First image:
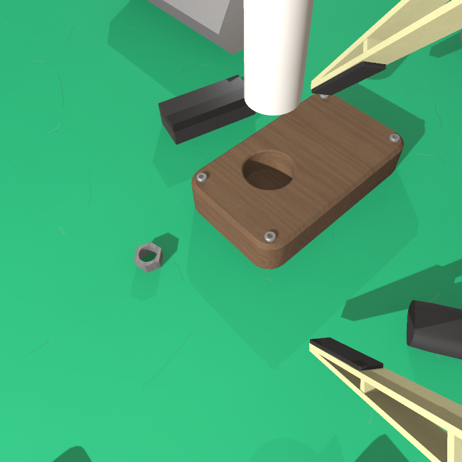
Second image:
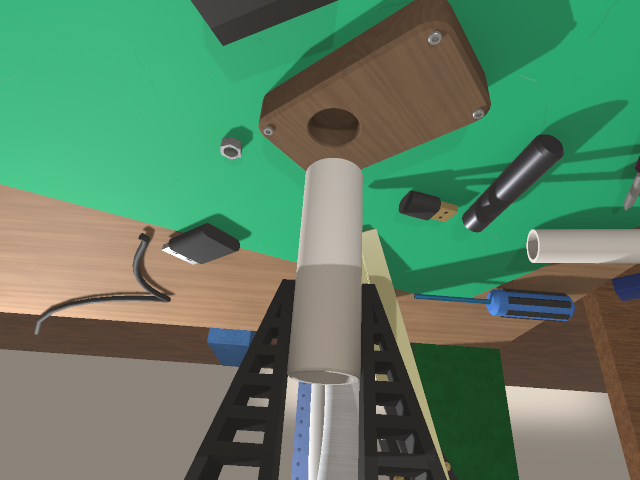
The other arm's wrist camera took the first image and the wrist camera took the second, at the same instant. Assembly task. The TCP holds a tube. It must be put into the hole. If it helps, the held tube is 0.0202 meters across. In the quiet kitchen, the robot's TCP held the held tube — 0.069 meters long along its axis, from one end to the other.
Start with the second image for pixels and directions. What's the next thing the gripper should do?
Move the tube 1.0 mm left and 7.2 mm farther from the camera. Then push it straight in.
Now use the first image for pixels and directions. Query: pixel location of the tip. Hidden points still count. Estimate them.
(272, 96)
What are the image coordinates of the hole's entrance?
(268, 169)
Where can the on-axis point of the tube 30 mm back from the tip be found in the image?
(277, 14)
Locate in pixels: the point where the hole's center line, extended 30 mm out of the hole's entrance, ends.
(272, 109)
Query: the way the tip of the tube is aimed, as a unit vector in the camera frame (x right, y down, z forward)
[0.04, 0.58, 0.82]
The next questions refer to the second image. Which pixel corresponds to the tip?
(334, 176)
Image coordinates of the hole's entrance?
(334, 128)
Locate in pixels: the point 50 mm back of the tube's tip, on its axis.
(327, 311)
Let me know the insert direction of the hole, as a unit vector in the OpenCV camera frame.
[0.06, -0.87, 0.49]
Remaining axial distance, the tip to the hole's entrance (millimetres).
30.0 mm
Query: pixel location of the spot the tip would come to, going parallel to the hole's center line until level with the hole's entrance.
(337, 115)
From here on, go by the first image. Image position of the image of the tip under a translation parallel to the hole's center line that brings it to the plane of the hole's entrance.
(269, 155)
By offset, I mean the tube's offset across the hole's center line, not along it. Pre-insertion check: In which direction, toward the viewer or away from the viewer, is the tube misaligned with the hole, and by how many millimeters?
Away from the viewer, 7.3 mm
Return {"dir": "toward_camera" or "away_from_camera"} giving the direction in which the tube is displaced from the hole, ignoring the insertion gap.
{"dir": "away_from_camera"}
